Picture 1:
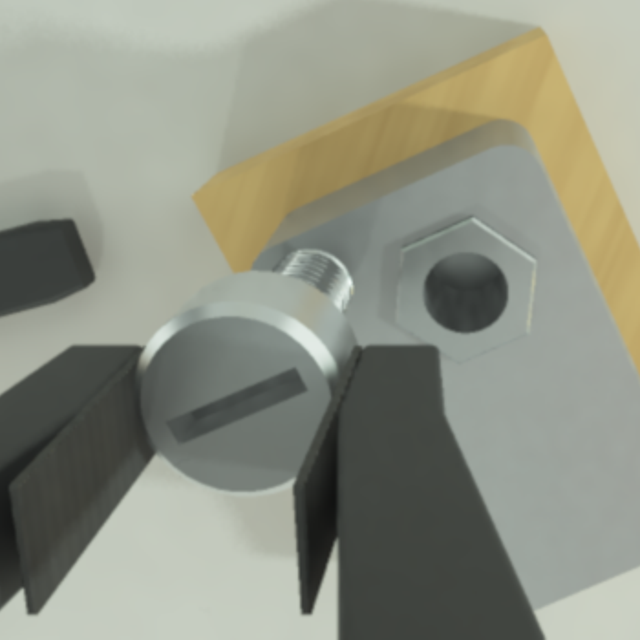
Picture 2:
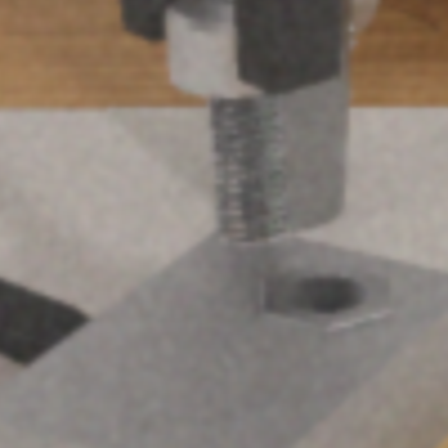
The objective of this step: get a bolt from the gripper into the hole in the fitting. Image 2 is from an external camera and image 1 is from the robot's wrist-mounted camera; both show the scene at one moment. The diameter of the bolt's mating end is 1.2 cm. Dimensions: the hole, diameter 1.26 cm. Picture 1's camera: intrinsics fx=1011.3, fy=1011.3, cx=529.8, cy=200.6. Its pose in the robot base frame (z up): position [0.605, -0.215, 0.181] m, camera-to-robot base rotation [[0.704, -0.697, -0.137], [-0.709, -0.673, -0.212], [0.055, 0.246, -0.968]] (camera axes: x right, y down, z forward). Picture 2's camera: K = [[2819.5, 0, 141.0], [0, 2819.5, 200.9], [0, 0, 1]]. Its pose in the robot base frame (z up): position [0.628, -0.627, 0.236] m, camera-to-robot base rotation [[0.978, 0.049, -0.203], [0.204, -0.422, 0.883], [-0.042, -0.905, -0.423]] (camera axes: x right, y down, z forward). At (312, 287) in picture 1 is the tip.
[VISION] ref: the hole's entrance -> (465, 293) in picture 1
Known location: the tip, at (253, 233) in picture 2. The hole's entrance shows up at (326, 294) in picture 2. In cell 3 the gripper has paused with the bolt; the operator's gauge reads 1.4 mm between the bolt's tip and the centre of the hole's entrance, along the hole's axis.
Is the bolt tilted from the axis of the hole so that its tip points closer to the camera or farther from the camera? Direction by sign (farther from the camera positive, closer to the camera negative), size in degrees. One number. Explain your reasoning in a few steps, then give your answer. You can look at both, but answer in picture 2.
If it were straight, the bolt would be seen about 64° from end-on
It's seen about 67° from end-on
Its tail end leans 67 - 64 = 3° farther from the camera, so its tip points closer to the camera
Answer: -3

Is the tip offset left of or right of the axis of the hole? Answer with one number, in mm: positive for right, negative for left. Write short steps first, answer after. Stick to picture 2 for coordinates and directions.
Tip at (253, 233), hole at (326, 294)
Gap along the axis ≈ 1.4 mm
Pushed straight in, it lands at (253, 241)
Its miss has a component of 71.5 px left
Scale that way ≈ 6.45 px/mm
Offset = 71.5 / 6.45 = 11.1 mm
Answer: -11.1

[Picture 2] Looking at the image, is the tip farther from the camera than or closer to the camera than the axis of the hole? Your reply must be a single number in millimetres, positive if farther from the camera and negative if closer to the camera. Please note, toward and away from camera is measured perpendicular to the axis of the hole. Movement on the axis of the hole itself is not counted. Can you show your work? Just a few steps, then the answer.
Picture 2: tip at (253, 233), hole at (326, 294)
Picture 1: tip at (312, 287), hole at (465, 293)
Let g be the gap along the axis, d the offset away from picture 2's camera, and s the offset to the right in picture 2
s ≈ -11.1 mm
In picture 2 it looks 9.8 mm out along the axis: 0.89 g + 0.45 d + 0.01 s = 9.8
In picture 1 it looks -22.0 mm across the axis (right is positive): -0.84 d + 0.55 s = -22.0
Solving: g = 1.6 mm, d = 18.9 mm
Answer: 18.9

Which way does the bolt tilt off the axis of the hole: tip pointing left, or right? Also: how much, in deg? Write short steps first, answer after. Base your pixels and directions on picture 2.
Tip at (253, 233)
20 mm back along its center line: (245, 115)
If it were straight, that would be at (249, 117)
The difference has a component of 4.1 px left
At about 6.44 px/mm, that's 4.1 / 6.44 = 0.6 mm
Its tail end leans asin(0.6 / 20) = 2° that way, so its tip points right
Answer: Right, 2 deg
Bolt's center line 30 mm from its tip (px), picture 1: (257, 373)
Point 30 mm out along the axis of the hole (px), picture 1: (464, 378)
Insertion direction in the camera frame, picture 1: [-0.06, -0.25, 0.97]
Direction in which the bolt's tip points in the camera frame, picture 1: [0.00, -0.25, 0.97]
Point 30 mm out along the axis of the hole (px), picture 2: (323, 112)
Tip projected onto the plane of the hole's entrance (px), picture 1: (313, 283)
